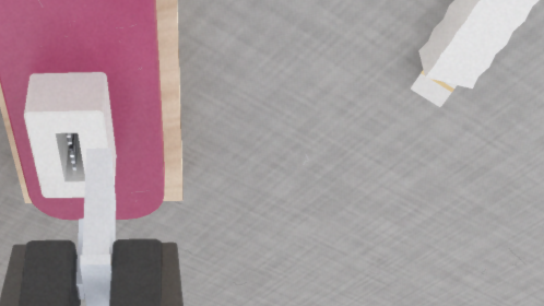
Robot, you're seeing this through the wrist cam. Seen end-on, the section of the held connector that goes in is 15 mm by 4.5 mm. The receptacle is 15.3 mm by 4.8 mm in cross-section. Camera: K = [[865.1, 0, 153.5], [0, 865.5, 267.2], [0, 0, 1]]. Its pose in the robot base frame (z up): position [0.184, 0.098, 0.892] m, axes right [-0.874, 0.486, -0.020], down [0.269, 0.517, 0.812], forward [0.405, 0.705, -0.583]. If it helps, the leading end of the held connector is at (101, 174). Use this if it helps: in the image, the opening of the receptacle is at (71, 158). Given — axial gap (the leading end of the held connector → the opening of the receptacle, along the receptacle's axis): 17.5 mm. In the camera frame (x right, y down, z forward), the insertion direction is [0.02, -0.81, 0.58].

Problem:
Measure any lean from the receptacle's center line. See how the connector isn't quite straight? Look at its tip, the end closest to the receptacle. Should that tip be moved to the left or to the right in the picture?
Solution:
Right
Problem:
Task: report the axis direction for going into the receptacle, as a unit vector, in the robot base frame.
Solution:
[0.00, 0.00, -1.00]
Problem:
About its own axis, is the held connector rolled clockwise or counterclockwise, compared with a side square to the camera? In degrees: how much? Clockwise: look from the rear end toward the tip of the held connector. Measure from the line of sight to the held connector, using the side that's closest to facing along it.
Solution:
Counterclockwise, 4.9°
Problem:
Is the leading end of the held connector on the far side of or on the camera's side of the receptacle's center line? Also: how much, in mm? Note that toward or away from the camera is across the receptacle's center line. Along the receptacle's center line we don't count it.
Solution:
Camera's side, 15 mm
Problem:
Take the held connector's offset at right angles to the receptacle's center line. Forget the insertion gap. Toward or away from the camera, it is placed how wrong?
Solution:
Too much toward the camera
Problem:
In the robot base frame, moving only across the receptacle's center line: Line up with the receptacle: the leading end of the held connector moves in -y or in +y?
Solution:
+y
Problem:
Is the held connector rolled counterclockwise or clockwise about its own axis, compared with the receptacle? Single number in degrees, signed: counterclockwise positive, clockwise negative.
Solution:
-1.5
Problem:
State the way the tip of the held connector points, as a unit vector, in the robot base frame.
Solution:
[0.03, -0.02, -1.00]
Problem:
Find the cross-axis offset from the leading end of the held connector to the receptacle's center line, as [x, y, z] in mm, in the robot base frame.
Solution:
[14.2, 8.6, 0.0]
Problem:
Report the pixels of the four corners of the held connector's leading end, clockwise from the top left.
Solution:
(86, 147), (111, 146), (115, 199), (92, 200)
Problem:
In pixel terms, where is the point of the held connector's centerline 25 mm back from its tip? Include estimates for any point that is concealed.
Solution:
(99, 282)
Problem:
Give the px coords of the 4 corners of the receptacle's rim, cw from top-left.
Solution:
(55, 133), (78, 132), (86, 181), (64, 181)
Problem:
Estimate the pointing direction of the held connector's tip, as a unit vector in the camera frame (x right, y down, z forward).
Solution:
[-0.02, -0.81, 0.59]
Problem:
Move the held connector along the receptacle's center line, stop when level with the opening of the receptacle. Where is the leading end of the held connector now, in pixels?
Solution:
(106, 109)
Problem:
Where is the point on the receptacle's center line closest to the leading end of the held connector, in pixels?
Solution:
(64, 221)
